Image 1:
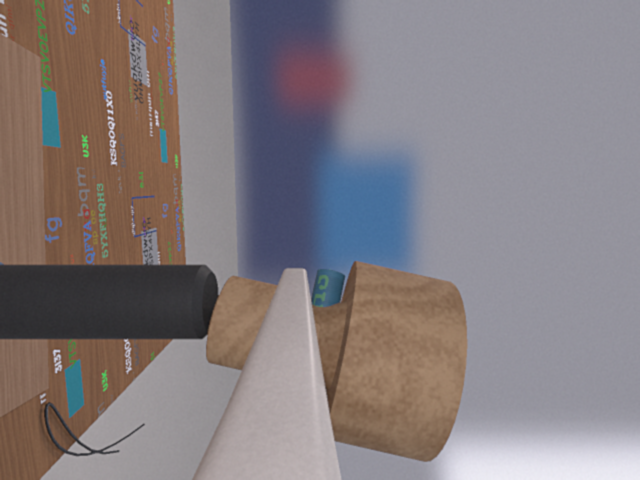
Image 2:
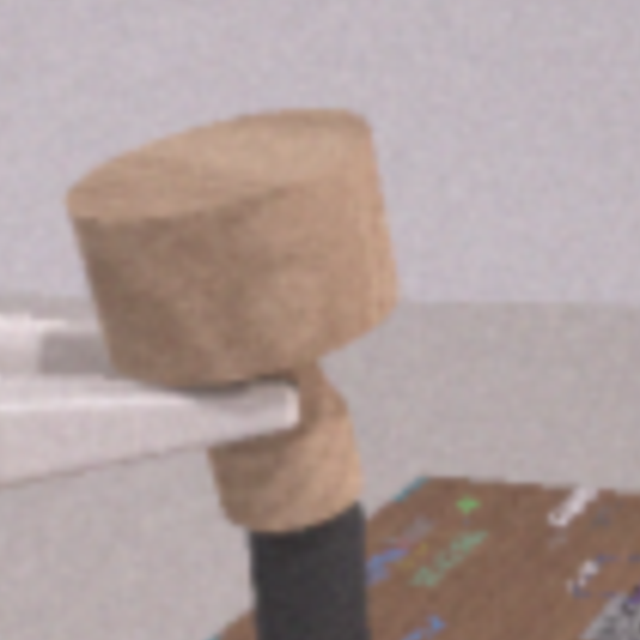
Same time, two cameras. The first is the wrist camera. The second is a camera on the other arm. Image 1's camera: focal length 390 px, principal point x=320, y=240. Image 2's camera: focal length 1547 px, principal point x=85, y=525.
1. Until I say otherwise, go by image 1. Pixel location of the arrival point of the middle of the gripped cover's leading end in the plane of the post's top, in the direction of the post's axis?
x=212, y=318
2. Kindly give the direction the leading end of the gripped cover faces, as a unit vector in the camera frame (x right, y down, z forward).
[-0.98, -0.21, 0.02]
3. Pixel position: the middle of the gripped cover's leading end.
x=221, y=318
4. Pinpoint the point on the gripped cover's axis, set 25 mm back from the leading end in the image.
x=310, y=338
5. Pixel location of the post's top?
x=211, y=301
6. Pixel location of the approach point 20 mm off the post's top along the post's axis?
x=284, y=301
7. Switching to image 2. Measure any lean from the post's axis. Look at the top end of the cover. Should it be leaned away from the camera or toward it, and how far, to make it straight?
Away from the camera, 10 degrees
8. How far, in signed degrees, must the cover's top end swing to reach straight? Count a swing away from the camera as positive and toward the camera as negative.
+10°
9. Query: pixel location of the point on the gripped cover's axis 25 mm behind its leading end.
x=261, y=361
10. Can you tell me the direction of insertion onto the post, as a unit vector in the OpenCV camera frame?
[0.11, 0.94, 0.32]
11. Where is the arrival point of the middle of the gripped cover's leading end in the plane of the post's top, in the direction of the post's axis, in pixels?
x=293, y=510
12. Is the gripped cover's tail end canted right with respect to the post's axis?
no
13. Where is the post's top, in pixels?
x=303, y=500
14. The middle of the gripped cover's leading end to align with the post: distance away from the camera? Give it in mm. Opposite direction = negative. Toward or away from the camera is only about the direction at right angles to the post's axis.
4.6
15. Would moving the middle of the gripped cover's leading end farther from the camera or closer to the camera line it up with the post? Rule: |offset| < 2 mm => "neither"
farther
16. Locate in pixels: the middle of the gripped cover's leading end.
x=292, y=495
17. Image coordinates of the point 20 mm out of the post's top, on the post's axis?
x=296, y=388
